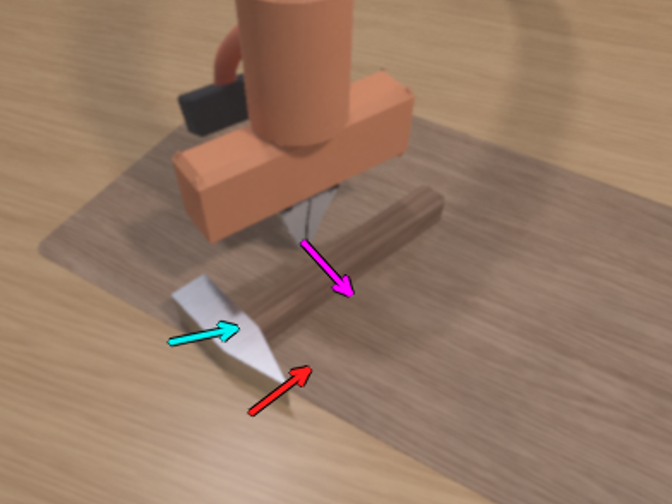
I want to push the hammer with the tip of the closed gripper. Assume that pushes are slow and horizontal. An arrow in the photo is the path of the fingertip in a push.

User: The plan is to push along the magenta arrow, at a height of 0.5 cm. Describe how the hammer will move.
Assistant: It slides, and turns clockwise by about 25° (seen from above).
